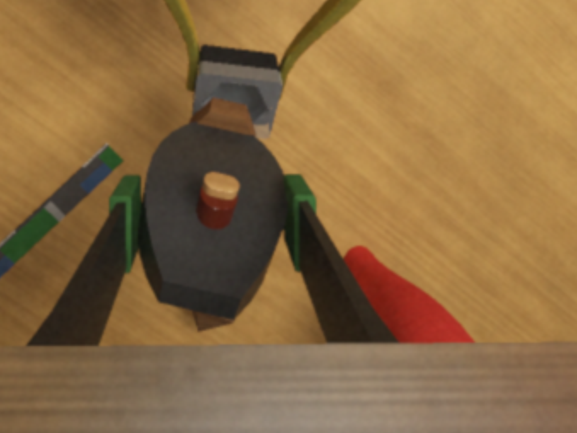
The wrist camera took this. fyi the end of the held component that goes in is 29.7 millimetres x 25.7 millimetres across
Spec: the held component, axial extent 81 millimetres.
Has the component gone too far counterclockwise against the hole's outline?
No

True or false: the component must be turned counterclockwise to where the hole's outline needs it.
True

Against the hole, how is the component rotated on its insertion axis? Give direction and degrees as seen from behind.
Clockwise 4°

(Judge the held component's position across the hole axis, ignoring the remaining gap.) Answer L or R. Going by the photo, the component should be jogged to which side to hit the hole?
R

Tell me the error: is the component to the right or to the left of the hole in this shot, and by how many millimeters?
To the left, 5.5 millimeters

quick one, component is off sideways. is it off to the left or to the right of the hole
to the left

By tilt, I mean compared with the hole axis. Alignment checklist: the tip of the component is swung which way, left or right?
right

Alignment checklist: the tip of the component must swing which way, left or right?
left

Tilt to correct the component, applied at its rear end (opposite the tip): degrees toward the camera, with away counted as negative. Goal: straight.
-5°
